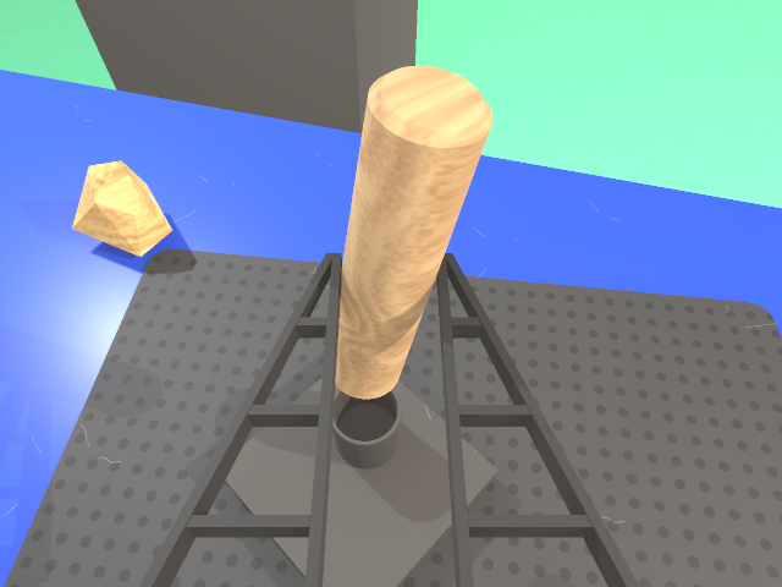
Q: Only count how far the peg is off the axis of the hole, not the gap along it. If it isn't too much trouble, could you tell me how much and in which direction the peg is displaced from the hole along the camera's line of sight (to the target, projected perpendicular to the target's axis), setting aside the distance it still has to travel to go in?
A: 2.1 mm toward the camera
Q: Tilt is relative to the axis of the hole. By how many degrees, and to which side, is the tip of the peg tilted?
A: 9° to the left
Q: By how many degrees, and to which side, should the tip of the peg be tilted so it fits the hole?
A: 9° to the right
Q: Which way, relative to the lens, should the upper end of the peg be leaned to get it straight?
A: Toward the lens
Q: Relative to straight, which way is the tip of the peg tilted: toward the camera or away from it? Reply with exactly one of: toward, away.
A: toward
